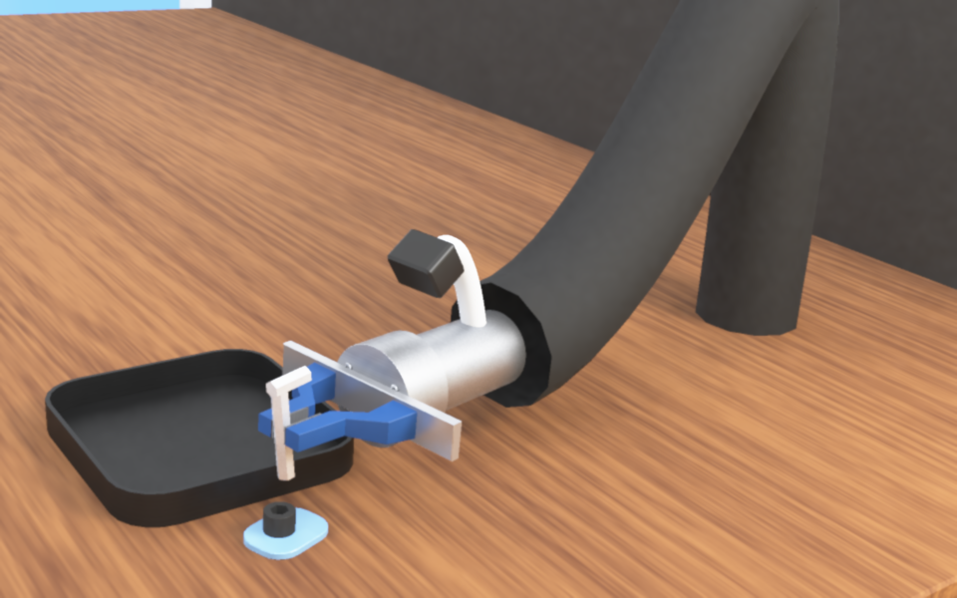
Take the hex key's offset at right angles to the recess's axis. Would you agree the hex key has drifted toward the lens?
Yes

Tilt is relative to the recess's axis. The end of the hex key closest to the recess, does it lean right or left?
It leans right.

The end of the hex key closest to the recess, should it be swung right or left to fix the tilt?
It should be swung left.

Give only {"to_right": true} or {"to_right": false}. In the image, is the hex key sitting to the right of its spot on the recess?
{"to_right": true}

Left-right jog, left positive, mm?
3 mm
